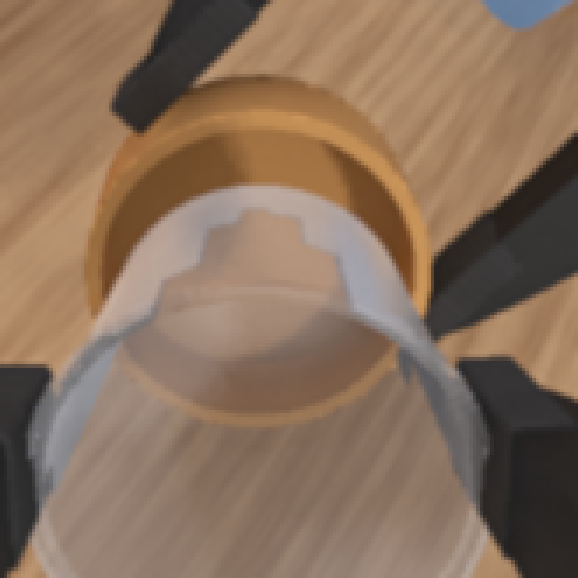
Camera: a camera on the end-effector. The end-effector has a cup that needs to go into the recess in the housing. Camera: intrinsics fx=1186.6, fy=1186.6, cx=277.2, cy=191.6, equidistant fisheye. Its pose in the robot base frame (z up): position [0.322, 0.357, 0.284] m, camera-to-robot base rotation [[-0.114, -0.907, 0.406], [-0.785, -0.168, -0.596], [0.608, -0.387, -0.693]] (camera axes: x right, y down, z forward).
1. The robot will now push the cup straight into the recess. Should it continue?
Not yet. Tilt the cup's back end 3° away from the camera, pivoting on its leading end. Shift the cup 4.7 mm away from the camera. Then slide it straight in.
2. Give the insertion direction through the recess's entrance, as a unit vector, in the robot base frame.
[0.70, -0.47, -0.54]
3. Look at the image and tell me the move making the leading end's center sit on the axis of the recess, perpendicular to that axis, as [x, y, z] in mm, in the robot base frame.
[-3.3, -2.0, -2.6]
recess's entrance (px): (258, 279)
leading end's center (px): (260, 325)
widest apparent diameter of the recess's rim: 315 px
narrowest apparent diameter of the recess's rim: 285 px
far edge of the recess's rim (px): (266, 415)
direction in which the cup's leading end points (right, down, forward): [-0.01, -0.31, 0.95]
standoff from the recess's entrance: 27.7 mm
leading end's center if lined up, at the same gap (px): (262, 351)
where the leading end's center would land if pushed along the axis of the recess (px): (256, 256)
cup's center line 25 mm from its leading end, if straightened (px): (264, 406)
